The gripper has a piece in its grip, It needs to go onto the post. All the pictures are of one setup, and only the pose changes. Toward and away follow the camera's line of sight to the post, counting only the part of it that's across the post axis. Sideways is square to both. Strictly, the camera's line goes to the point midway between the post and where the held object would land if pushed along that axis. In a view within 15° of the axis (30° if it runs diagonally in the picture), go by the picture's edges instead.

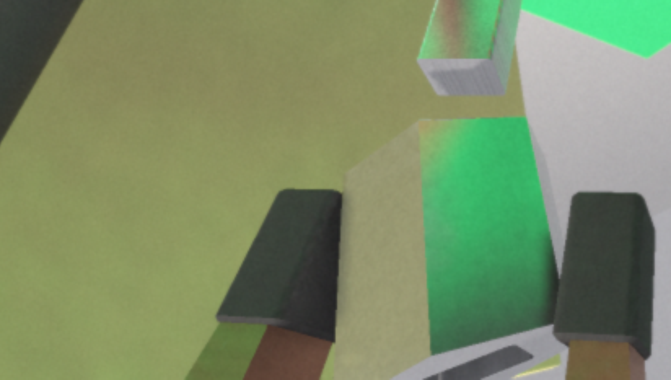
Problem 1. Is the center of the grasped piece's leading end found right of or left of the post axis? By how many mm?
Right, 1.7 mm

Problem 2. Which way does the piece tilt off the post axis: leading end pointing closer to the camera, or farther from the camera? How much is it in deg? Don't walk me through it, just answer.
Farther, 8.3°
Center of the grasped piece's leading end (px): (454, 163)
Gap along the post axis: 15.3 mm

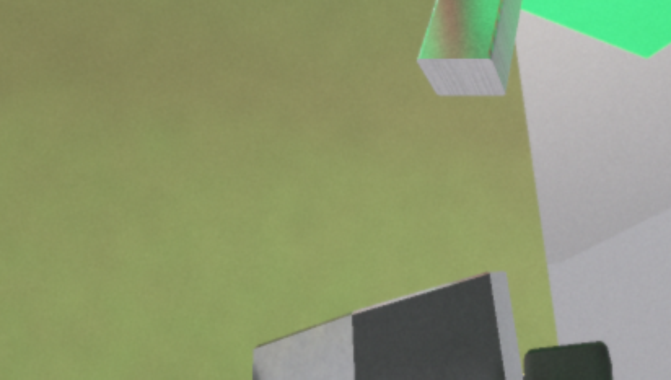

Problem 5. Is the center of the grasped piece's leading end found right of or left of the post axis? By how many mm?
Left, 1.4 mm

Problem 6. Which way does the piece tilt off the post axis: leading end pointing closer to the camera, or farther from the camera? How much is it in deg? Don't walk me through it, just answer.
Closer, 6.3°
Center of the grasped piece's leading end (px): (396, 303)
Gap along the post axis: 34.5 mm
